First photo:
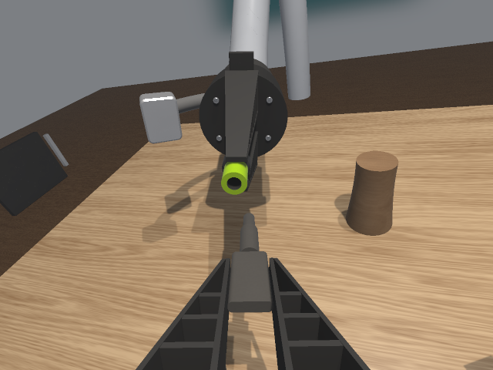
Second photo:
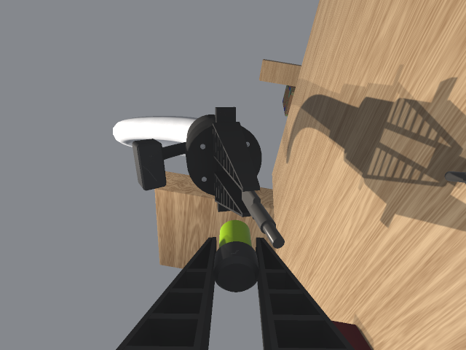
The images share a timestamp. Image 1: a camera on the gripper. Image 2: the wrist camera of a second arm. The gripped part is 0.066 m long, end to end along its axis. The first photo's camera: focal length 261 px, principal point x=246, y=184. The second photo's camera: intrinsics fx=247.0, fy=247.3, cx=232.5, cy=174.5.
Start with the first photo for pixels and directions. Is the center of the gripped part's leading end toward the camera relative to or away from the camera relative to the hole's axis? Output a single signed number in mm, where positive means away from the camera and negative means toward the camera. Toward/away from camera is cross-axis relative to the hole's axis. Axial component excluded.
+21.0

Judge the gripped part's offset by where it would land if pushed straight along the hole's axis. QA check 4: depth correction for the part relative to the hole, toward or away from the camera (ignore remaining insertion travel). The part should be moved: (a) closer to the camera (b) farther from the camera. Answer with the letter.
a

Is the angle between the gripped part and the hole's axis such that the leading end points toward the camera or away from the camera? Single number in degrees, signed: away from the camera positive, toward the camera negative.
+11

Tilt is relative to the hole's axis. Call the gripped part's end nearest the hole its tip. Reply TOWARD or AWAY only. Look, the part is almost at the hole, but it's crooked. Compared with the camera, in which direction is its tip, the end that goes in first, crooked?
AWAY

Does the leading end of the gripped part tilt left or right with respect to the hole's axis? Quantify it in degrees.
left, 1°
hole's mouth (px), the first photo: x=234, y=183
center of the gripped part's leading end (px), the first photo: x=248, y=217
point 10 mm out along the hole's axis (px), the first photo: x=232, y=193
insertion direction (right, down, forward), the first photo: [0.03, -0.52, 0.85]
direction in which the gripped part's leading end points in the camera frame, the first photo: [0.00, -0.35, 0.94]
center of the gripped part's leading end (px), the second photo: x=278, y=243
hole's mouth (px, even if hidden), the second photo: x=234, y=232
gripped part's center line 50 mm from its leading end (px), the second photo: x=250, y=199
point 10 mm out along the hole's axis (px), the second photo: x=234, y=221
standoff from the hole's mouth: 2.2 mm
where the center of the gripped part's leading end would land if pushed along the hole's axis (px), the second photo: x=279, y=246
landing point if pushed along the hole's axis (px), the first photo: x=249, y=215

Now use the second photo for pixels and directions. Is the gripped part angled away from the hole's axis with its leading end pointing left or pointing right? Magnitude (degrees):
right, 11°

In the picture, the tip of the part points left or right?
right

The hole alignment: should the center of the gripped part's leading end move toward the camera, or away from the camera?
toward

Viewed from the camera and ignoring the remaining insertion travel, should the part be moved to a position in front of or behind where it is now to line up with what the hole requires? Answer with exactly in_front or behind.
in_front
